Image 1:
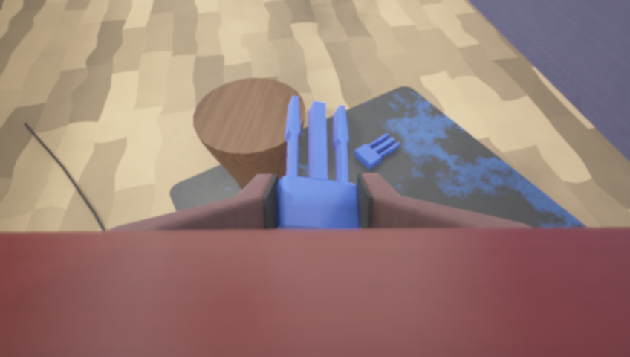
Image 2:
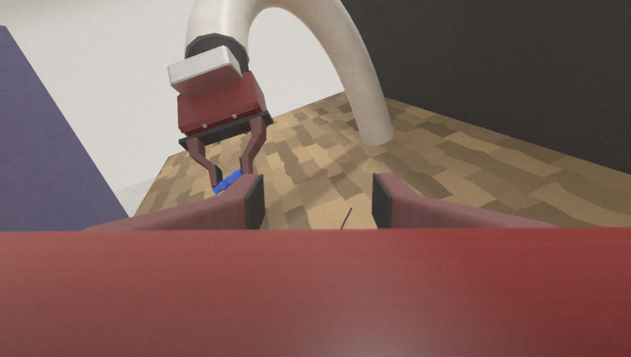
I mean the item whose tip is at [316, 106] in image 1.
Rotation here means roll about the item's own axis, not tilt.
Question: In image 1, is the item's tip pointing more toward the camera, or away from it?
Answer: away
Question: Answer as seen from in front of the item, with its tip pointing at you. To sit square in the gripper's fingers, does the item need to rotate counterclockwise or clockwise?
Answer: clockwise
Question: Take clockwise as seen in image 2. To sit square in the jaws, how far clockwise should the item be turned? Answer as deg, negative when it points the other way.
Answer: 19
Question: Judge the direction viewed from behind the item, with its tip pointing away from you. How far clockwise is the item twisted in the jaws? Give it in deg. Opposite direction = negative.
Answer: 19
